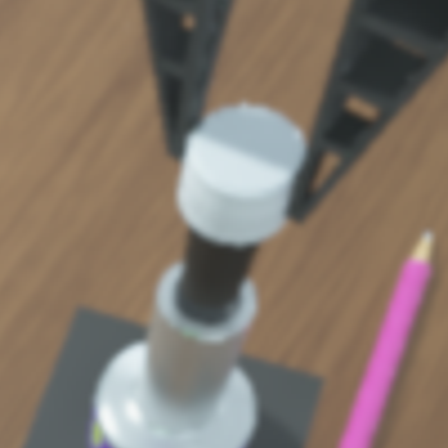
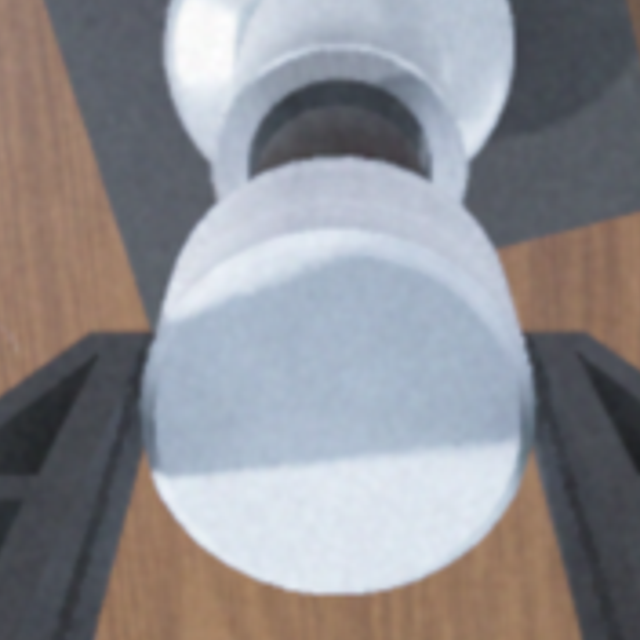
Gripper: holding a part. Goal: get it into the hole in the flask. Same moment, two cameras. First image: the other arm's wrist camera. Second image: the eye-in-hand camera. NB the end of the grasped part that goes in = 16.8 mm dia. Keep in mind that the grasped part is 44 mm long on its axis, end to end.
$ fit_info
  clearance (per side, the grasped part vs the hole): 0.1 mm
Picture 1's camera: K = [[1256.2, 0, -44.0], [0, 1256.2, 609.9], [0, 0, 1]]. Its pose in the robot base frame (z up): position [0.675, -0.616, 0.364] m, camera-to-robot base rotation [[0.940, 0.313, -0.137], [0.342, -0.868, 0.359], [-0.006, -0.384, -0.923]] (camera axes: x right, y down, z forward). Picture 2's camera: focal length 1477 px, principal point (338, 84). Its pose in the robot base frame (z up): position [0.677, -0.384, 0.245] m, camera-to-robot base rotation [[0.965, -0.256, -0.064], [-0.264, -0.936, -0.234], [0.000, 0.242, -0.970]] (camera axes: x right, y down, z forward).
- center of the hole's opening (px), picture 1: (207, 296)
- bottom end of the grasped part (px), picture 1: (211, 282)
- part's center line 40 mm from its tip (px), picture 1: (245, 161)
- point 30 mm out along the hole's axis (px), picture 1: (231, 211)
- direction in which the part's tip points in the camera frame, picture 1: [0.01, 0.38, 0.92]
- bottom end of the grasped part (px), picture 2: (339, 188)
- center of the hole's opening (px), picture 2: (339, 169)
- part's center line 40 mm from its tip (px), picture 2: (338, 395)
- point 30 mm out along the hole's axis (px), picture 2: (340, 295)
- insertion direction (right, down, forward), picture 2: [0.00, -0.24, 0.97]
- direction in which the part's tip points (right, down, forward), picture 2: [0.00, -0.25, 0.97]
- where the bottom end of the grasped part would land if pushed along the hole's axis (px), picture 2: (339, 170)
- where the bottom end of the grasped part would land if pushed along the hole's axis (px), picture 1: (207, 296)
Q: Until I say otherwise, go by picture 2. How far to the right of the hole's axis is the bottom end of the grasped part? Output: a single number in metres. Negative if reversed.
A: 0.0000
